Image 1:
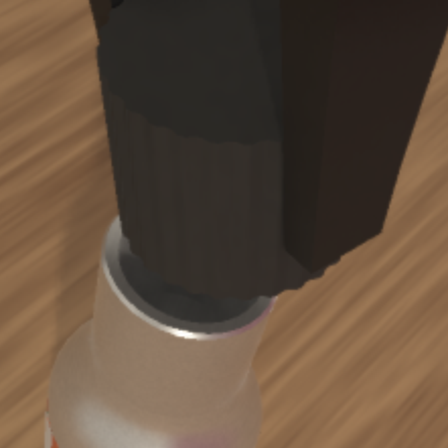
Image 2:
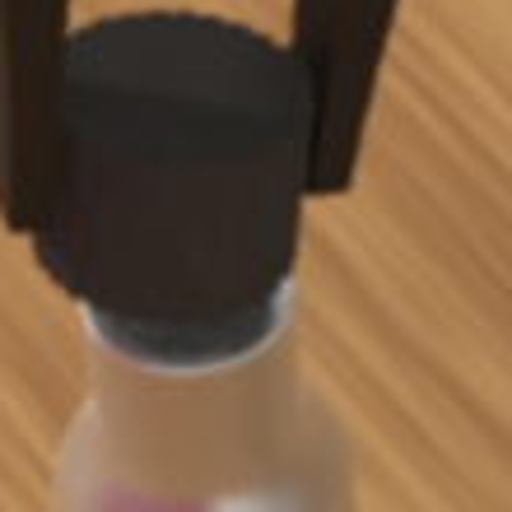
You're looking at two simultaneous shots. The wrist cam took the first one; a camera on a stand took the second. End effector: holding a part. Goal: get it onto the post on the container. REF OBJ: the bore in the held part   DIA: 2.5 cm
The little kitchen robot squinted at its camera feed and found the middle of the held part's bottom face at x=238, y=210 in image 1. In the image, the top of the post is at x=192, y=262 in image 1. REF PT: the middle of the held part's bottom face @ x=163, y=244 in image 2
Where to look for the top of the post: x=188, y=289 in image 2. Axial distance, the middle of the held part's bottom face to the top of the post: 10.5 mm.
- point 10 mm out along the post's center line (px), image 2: x=182, y=224
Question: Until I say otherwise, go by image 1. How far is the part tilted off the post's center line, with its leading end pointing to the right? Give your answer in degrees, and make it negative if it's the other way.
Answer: 13
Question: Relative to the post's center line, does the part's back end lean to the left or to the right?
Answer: left
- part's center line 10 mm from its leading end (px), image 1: x=238, y=134
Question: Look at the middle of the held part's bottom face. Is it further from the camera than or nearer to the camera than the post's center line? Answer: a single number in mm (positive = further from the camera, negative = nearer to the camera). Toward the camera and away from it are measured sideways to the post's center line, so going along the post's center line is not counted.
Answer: 0
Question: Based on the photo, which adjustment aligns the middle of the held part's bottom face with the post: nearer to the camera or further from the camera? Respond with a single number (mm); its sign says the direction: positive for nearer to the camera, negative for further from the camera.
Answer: 0
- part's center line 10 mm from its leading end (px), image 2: x=169, y=165
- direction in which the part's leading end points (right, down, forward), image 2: [-0.06, 0.66, 0.75]
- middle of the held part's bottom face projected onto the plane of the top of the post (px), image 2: x=169, y=311
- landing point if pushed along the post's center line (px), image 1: x=220, y=272
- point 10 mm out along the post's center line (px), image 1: x=207, y=202
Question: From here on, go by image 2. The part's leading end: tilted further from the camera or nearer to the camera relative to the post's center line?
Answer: nearer
